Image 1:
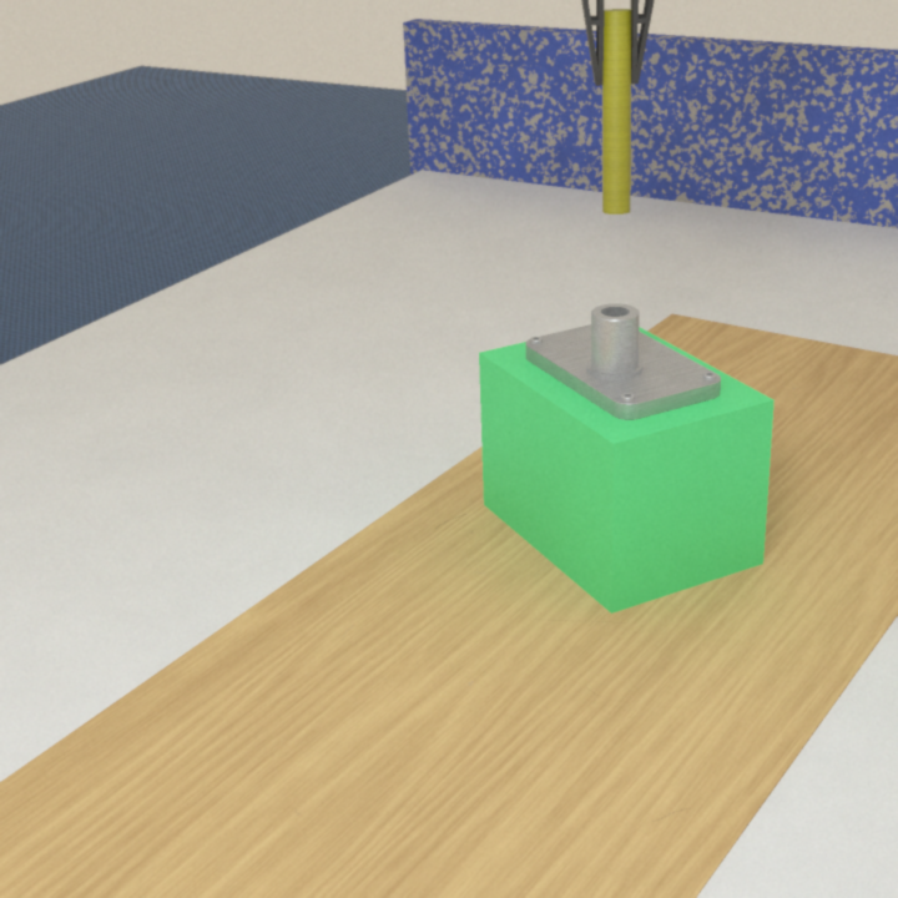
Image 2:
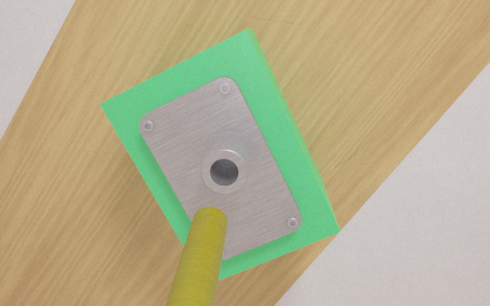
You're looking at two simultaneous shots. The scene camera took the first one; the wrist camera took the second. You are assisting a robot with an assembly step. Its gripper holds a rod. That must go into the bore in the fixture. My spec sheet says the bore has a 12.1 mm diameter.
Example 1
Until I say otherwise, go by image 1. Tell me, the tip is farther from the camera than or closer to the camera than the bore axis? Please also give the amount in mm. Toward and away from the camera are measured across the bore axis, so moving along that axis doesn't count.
farther, 1.5 mm
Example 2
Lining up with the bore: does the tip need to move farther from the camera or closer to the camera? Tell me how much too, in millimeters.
closer, 1.5 mm
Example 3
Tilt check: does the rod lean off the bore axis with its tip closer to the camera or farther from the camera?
closer
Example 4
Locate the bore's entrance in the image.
(615, 311)
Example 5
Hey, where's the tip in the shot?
(616, 211)
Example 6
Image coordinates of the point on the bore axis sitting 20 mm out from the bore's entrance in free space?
(615, 266)
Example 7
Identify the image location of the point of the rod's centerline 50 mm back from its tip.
(616, 85)
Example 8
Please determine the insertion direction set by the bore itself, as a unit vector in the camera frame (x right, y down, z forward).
[0.04, 0.90, 0.44]
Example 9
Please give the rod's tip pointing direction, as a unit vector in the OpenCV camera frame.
[0.04, 0.93, 0.36]
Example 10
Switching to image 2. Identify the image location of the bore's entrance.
(224, 172)
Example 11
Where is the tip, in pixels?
(210, 221)
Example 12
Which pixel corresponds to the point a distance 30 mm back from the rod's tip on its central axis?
(195, 283)
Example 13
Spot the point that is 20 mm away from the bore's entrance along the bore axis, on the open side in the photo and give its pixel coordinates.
(218, 190)
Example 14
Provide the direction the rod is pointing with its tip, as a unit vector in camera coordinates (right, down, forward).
[0.05, -0.37, 0.93]
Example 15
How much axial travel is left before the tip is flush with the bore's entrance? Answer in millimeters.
42.6 mm
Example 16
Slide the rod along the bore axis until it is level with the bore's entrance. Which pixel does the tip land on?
(223, 175)
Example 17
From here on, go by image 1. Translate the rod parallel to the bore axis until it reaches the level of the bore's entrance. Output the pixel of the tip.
(615, 310)
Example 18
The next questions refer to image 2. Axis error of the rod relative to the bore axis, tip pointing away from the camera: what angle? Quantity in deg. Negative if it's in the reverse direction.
-5
